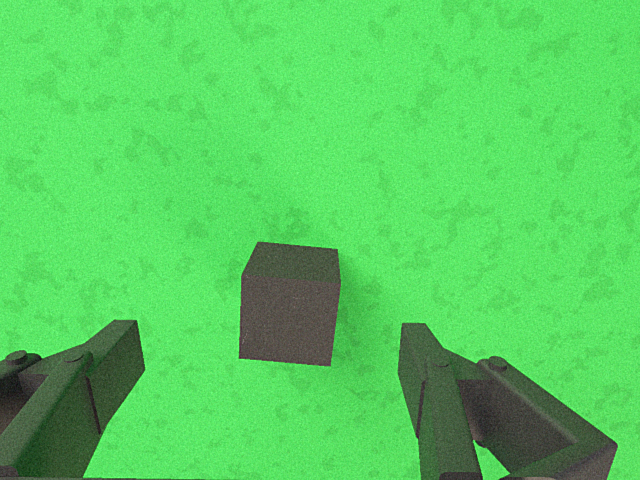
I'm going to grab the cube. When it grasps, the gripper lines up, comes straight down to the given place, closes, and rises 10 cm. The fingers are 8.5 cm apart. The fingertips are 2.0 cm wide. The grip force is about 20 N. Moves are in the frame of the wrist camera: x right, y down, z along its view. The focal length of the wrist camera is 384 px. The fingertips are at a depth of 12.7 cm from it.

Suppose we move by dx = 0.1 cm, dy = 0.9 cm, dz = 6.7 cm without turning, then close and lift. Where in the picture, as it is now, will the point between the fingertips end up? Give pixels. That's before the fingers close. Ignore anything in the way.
(289, 328)

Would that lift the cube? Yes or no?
Yes
